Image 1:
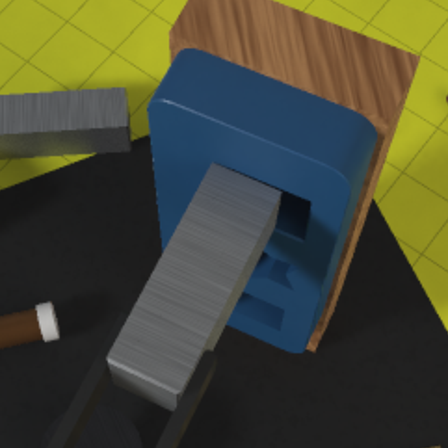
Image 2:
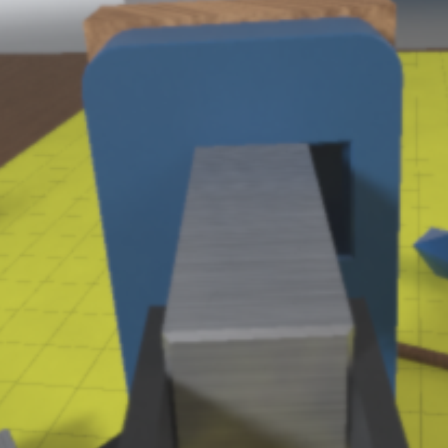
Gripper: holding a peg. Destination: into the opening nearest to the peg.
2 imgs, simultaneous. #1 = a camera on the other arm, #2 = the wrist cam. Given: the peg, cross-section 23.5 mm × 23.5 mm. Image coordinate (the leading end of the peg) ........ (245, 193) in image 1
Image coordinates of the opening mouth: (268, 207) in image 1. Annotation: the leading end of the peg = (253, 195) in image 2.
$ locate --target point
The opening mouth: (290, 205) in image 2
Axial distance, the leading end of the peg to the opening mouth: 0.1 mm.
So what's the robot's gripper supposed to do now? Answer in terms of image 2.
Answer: Move the peg 7.8 mm right and 3.3 mm away from the camera. Then push it straight in.
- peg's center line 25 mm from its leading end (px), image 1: (212, 258)
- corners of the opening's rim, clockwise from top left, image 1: (231, 169), (310, 202), (302, 241), (229, 210)
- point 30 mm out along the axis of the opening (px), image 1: (228, 284)
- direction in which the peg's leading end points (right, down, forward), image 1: [0.43, -0.85, 0.30]
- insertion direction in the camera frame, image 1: [0.43, -0.85, 0.30]
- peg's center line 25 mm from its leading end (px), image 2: (255, 246)
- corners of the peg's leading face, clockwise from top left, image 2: (200, 149), (303, 145), (303, 238), (206, 242)
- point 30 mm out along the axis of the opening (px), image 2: (300, 270)
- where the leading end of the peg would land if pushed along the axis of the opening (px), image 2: (253, 195)
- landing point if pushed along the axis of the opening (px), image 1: (245, 193)

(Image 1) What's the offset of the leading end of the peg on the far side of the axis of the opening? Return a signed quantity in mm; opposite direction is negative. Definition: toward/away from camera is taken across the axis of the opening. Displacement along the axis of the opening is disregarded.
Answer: -1.5
